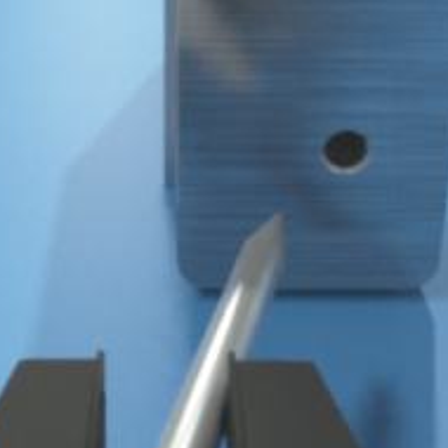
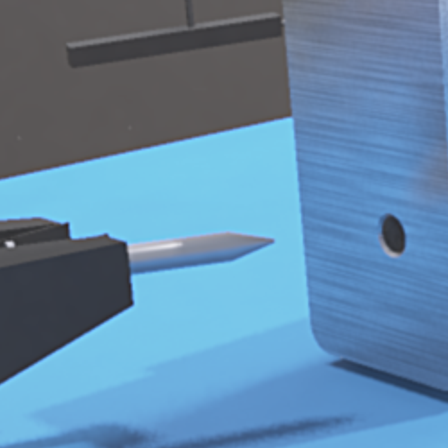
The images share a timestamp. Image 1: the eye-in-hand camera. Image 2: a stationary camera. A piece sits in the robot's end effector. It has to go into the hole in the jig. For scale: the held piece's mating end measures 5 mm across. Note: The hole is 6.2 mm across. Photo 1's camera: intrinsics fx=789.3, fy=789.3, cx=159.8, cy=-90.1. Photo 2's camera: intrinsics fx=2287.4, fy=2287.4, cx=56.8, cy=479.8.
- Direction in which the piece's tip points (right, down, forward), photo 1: [0.37, -0.25, 0.90]
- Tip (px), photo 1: (279, 215)
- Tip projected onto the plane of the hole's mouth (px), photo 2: (346, 219)

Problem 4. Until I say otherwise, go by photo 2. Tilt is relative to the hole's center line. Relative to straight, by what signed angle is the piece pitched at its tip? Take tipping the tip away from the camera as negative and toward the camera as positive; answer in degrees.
+20°

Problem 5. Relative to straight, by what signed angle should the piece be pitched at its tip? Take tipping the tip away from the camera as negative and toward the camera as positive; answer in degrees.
-20°
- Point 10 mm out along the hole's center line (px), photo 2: (342, 250)
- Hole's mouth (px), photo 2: (391, 235)
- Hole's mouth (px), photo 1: (346, 152)
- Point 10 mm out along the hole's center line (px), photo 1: (363, 197)
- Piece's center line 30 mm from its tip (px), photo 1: (201, 414)

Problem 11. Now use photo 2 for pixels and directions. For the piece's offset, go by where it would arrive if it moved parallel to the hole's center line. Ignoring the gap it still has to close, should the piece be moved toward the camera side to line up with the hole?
Yes

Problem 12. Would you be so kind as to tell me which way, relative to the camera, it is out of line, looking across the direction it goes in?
Away from the camera

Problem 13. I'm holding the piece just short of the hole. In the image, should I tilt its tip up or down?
Up

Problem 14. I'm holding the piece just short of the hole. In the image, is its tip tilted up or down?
Down
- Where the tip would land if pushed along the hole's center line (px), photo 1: (265, 146)
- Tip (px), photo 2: (274, 240)
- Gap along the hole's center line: 15 mm
